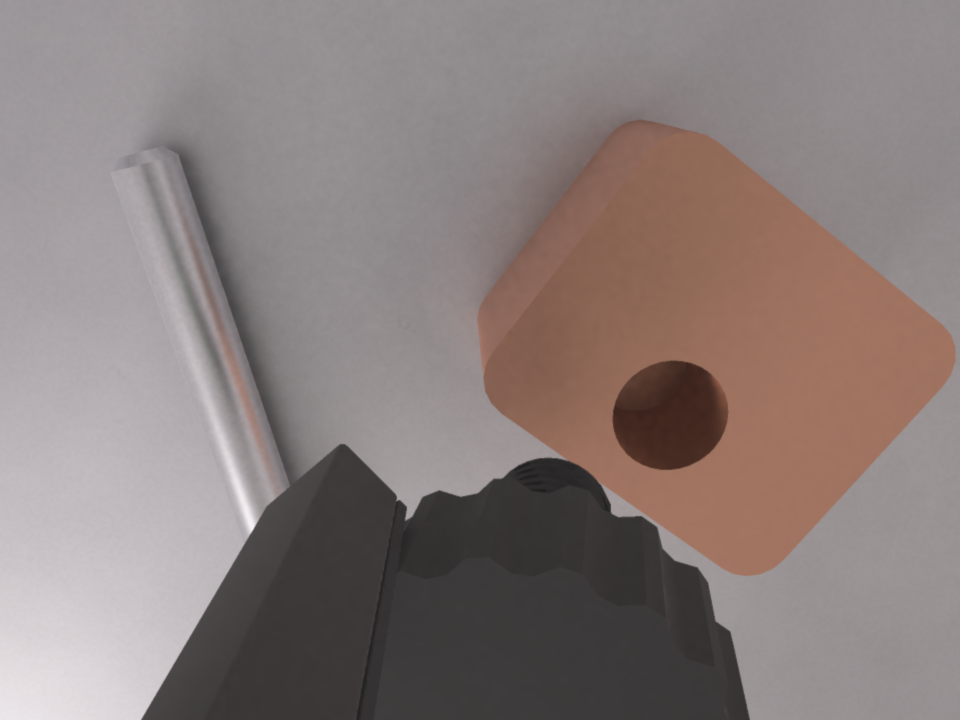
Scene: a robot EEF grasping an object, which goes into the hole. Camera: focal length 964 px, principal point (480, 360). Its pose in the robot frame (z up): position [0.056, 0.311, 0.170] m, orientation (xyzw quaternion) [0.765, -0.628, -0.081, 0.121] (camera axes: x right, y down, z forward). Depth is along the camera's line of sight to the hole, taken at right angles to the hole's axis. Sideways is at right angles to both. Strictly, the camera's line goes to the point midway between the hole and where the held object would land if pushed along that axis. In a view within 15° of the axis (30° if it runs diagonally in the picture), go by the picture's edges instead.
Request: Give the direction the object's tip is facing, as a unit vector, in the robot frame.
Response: [-0.01, -0.17, -0.98]

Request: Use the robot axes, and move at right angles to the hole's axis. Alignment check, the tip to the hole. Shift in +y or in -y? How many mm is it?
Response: 18 mm -y

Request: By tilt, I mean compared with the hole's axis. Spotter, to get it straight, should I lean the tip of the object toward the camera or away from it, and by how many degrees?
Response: Toward the camera, 6°

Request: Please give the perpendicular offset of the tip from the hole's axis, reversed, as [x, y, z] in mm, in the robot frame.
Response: [9.3, -18.5, 0.0]

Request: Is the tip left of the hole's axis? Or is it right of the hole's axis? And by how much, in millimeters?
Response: 20 mm left
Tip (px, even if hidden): (550, 512)
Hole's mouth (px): (670, 416)
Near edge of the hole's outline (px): (650, 365)
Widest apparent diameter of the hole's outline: 117 px
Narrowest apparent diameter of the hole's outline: 107 px
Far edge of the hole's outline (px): (689, 465)
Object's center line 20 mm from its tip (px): (537, 583)
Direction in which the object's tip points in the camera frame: [0.14, -0.24, 0.96]
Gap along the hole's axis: 21 mm
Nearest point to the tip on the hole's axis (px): (706, 472)
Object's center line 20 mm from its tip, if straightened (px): (568, 592)
